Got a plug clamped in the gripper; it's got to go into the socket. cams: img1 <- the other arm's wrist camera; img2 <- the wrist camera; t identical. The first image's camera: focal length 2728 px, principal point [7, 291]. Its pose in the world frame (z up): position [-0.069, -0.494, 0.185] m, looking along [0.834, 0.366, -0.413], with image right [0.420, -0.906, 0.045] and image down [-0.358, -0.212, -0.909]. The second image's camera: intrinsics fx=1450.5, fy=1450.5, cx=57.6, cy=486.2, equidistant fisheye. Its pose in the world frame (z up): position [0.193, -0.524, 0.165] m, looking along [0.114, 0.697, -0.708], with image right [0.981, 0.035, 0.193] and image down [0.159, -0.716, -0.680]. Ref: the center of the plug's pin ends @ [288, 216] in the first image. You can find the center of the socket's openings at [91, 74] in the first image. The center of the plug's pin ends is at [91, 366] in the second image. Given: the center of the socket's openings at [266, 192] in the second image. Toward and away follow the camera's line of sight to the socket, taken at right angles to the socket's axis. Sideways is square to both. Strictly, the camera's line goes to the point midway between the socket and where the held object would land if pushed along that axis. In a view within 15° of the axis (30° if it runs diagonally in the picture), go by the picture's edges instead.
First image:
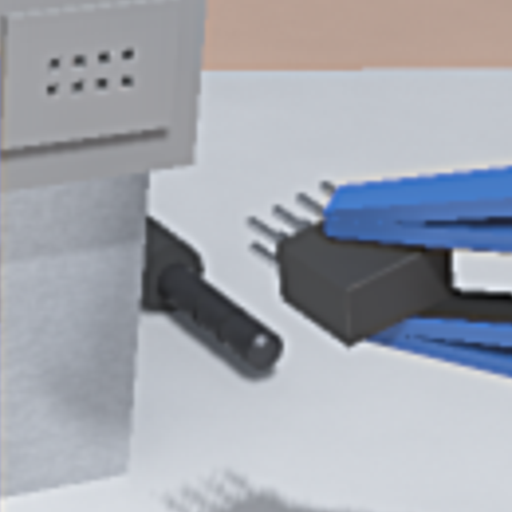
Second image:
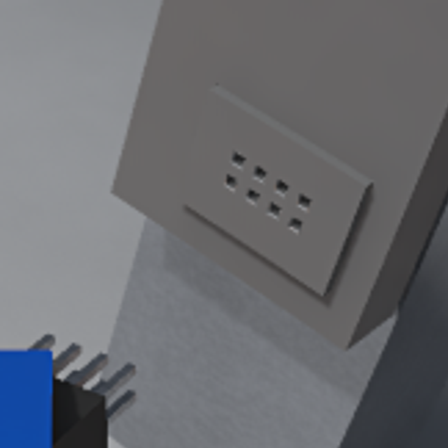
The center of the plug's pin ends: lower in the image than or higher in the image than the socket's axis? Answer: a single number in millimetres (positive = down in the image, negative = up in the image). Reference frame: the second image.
7
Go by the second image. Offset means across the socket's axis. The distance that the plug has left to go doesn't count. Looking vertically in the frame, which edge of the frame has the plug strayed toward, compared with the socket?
The bottom edge
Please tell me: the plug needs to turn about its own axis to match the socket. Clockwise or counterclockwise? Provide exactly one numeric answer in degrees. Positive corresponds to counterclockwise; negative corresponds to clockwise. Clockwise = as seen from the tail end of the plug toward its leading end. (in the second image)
-15
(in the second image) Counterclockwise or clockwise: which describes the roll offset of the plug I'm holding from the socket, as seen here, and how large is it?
Counterclockwise, 15°.
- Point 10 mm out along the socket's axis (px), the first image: [128, 100]
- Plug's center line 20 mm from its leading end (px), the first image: [396, 289]
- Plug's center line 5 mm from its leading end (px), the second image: [64, 389]
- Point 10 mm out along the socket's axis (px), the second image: [221, 217]
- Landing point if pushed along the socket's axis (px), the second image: [291, 242]
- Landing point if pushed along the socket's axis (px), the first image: [127, 101]
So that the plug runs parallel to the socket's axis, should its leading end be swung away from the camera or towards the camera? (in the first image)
Away
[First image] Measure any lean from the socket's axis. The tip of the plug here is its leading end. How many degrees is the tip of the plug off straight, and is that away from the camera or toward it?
7°, toward the camera
